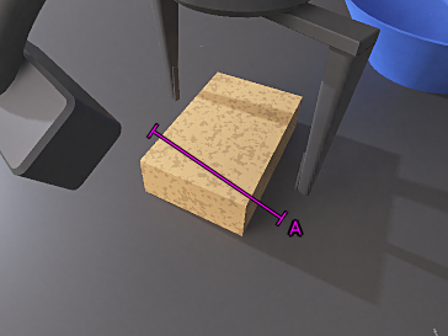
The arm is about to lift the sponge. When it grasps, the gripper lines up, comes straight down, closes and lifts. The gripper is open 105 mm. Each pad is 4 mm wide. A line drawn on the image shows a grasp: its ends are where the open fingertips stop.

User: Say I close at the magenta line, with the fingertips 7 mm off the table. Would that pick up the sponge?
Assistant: Yes
